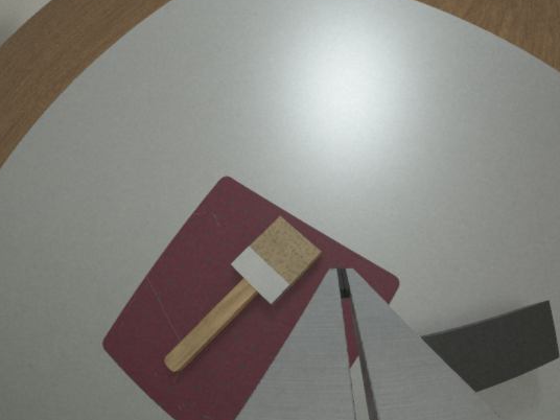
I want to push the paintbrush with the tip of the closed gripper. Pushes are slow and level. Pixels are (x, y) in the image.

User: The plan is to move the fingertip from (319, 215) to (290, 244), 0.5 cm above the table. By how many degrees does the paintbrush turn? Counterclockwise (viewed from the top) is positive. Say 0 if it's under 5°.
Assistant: 0
